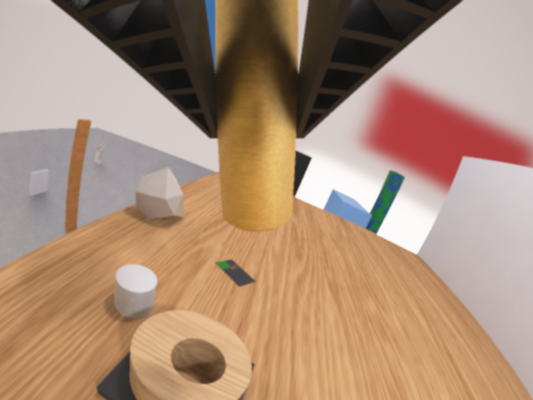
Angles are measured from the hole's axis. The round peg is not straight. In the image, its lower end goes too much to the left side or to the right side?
right
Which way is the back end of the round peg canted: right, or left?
It's canted left.
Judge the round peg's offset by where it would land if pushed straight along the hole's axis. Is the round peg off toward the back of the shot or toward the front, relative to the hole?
Toward the back
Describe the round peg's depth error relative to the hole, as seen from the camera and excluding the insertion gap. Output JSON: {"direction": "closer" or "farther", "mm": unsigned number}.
{"direction": "farther", "mm": 4.3}
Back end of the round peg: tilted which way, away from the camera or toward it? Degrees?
Toward the camera, 11.6°
